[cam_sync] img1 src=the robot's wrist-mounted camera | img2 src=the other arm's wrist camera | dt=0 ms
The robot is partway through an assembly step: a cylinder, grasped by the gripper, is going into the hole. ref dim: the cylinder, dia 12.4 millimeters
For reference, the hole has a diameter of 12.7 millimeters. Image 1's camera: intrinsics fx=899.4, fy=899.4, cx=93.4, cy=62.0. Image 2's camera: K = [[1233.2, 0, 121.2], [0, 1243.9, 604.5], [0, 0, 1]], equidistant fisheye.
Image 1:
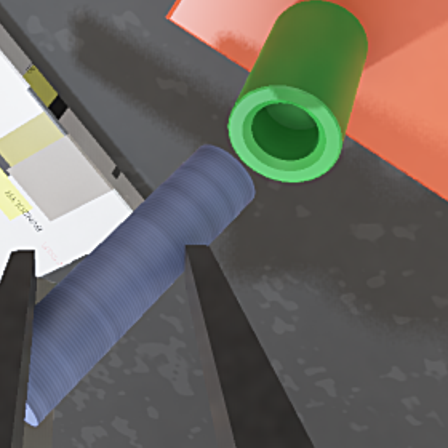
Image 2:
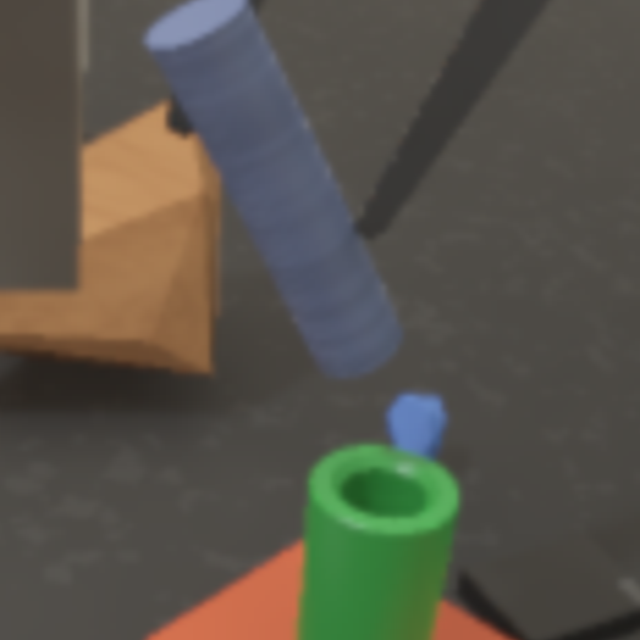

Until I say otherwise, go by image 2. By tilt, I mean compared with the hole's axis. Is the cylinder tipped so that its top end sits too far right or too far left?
left
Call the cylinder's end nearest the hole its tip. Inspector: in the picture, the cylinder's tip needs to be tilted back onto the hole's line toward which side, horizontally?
Left
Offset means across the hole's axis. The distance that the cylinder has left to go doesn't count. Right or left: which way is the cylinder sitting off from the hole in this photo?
left
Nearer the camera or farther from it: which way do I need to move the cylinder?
Nearer the camera.
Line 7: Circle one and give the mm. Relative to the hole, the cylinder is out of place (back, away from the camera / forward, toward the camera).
Back, away from the camera, 4 mm
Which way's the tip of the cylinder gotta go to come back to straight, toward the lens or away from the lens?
Toward
